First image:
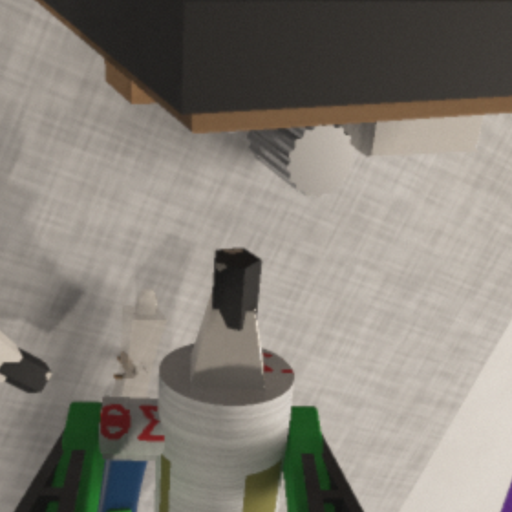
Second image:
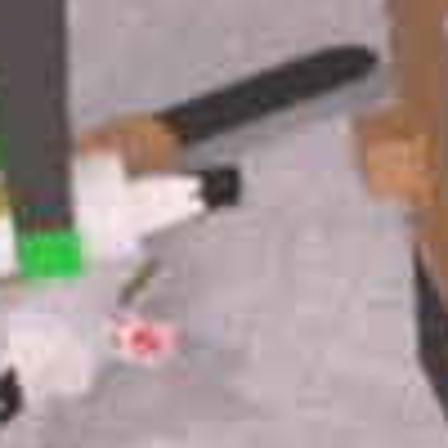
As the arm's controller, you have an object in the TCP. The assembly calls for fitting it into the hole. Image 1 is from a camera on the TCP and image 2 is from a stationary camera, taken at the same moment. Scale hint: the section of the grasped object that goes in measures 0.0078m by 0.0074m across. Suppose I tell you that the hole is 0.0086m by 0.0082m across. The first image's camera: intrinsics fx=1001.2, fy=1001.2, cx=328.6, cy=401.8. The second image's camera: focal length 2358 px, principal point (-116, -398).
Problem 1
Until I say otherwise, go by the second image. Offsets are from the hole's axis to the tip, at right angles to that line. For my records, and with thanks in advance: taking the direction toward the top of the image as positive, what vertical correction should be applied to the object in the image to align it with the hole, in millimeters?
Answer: +1 mm
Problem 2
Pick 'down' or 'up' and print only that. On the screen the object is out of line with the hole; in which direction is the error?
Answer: down
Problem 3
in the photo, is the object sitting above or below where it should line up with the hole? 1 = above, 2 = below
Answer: 2
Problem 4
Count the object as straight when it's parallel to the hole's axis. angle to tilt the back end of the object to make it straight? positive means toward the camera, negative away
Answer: +2°
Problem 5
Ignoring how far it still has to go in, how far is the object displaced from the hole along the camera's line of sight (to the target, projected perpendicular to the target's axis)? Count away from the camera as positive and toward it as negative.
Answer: -12 mm
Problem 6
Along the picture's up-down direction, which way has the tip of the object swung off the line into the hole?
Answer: Upward
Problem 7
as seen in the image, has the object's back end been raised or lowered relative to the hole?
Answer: it's been lowered.
